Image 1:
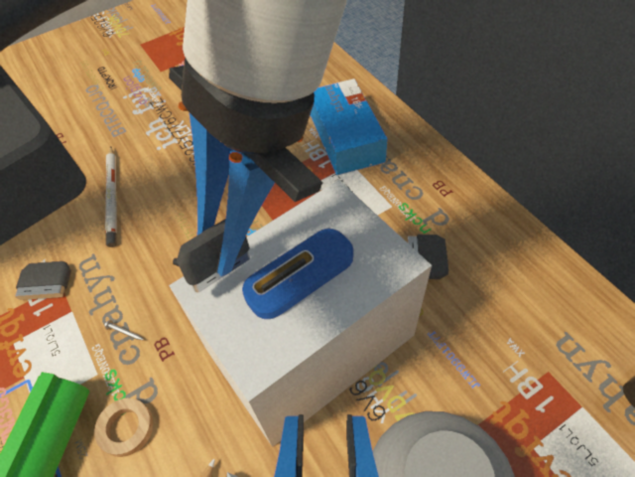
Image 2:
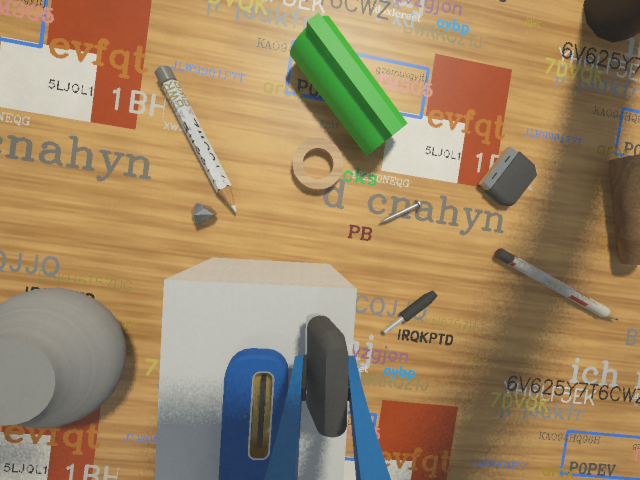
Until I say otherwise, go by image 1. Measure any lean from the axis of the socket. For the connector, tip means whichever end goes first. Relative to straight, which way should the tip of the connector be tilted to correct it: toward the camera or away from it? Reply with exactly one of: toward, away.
away

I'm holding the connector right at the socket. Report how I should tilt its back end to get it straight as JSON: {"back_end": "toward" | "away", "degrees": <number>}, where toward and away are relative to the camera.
{"back_end": "toward", "degrees": 11.5}

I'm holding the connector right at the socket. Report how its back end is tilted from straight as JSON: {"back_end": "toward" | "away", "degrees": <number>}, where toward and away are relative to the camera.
{"back_end": "away", "degrees": 11.5}

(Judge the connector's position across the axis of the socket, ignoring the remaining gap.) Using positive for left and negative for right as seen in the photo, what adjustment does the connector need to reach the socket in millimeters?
-31.5 mm

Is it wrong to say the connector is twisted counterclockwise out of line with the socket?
No

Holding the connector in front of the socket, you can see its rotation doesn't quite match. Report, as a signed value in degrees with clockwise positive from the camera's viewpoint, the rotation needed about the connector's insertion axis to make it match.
+3.7 degrees

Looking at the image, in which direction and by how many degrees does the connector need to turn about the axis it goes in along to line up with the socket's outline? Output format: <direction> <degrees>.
clockwise 3.7
